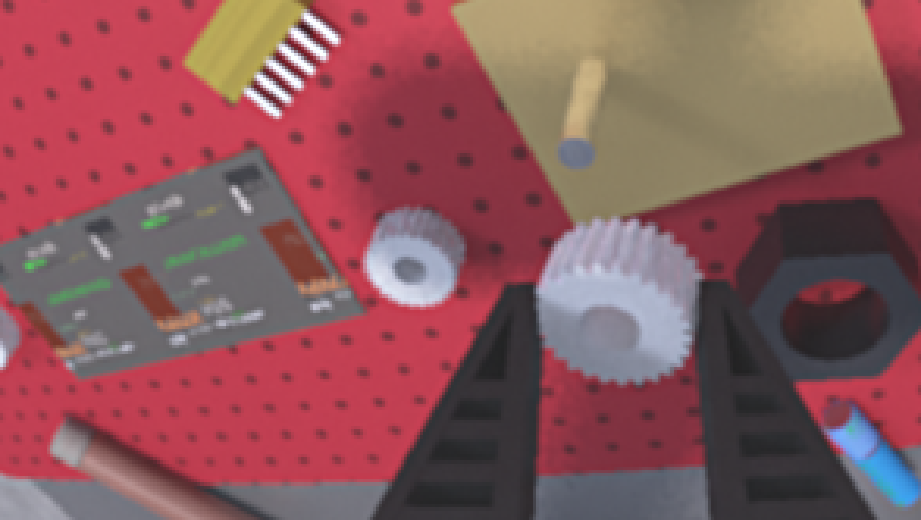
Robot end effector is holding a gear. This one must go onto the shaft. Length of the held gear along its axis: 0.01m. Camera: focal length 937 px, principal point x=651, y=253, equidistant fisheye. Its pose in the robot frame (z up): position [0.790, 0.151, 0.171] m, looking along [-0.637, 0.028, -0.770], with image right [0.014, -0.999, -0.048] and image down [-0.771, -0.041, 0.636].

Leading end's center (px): x=626, y=279
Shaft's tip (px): x=576, y=153
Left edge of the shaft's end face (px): x=557, y=150
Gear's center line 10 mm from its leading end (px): x=610, y=327
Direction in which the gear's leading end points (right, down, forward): [0.20, -0.63, 0.75]
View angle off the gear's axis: 44°
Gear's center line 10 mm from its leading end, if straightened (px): x=621, y=327
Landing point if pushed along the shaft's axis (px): x=639, y=158

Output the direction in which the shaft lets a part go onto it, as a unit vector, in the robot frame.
[0.00, 0.00, -1.00]

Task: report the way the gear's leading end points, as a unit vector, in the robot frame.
[0.01, -0.15, -0.99]

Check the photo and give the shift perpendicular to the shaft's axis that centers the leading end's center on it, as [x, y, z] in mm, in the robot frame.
[0.6, 10.8, 0.0]

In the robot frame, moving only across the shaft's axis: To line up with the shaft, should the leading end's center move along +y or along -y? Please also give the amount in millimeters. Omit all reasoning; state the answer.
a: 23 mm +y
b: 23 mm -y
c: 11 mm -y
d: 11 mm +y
d

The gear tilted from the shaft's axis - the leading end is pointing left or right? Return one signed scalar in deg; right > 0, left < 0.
8

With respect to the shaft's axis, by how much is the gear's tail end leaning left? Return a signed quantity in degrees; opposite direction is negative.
8
